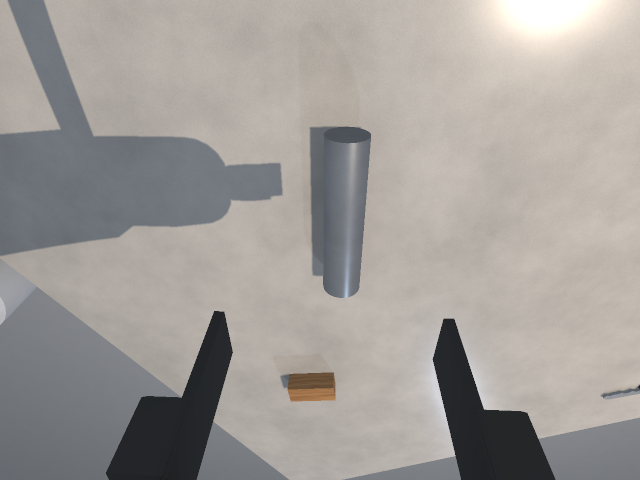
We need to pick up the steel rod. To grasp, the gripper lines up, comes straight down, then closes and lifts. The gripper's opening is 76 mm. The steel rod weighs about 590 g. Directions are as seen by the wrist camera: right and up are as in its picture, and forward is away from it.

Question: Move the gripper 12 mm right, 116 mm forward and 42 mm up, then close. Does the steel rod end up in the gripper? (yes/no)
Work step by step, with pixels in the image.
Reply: Open fingertips: [287, 228] and [400, 230]
Their height above the table: 24 mm
Way in: clear.
The fingers overlap it by 4 mm from their tips.
They meet a corner or a slope.
That's too steep for friction to hold.
Answer: no

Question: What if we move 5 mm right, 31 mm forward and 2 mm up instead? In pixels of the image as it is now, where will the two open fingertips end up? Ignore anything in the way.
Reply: [256, 309] and [426, 314]

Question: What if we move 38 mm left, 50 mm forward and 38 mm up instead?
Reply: [177, 230] and [329, 233]

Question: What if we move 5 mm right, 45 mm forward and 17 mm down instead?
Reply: [261, 344] and [418, 350]

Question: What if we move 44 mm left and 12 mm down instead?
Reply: [110, 364] and [315, 372]

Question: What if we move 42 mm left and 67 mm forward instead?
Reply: [181, 301] and [320, 305]

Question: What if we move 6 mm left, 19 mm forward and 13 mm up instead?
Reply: [224, 288] and [407, 293]

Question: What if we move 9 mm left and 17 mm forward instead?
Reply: [218, 321] and [403, 327]

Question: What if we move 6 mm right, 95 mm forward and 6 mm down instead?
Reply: [276, 304] and [399, 307]
